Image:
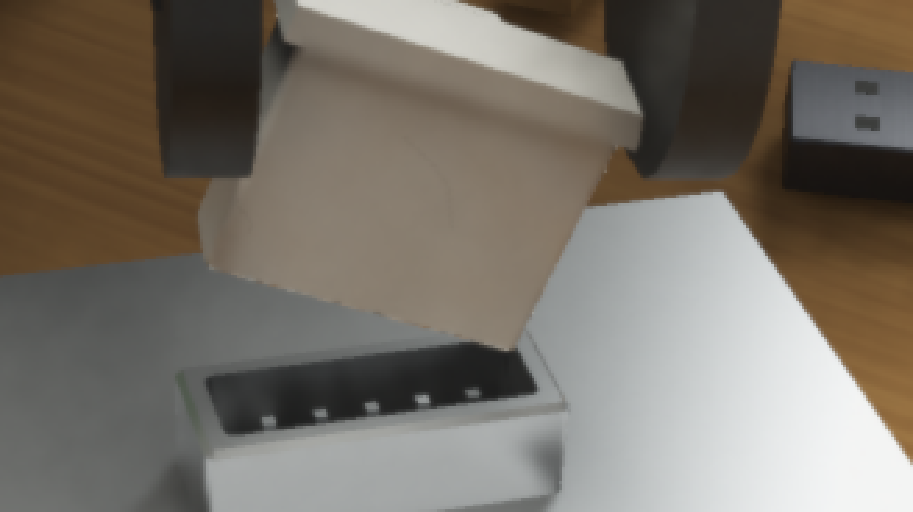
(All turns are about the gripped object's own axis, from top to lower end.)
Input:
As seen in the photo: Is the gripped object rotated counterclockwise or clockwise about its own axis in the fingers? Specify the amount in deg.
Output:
2° counterclockwise

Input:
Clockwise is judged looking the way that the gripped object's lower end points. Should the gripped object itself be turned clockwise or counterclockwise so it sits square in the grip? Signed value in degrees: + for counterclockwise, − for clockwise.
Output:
-2
